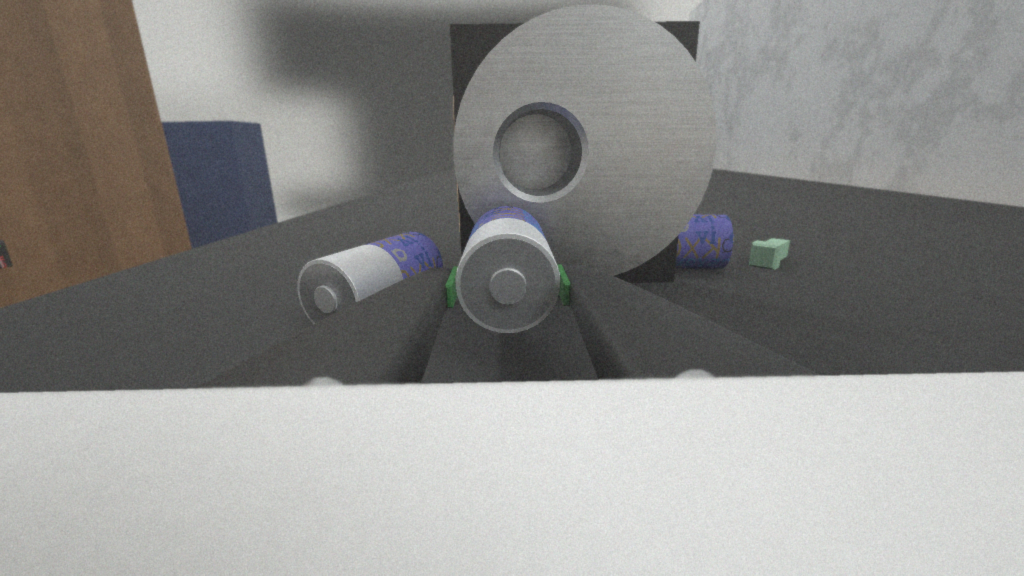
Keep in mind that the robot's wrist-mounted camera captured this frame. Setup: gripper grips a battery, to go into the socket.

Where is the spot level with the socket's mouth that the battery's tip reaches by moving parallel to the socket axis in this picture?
(507, 241)
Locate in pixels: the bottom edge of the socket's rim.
(540, 196)
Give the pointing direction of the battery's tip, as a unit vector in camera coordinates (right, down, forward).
[-0.01, -0.30, 0.95]
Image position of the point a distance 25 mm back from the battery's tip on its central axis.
(507, 260)
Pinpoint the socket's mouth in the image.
(540, 153)
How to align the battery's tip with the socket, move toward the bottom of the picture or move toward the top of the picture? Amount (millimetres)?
30 mm up
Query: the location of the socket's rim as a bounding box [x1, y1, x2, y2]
[499, 108, 582, 196]
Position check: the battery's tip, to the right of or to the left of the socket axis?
Left
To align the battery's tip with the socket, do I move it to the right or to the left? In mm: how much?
12 mm right
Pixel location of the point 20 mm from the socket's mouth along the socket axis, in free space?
(546, 155)
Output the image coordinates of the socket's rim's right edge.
(582, 153)
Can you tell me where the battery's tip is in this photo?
(507, 243)
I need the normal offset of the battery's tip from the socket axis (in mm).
32
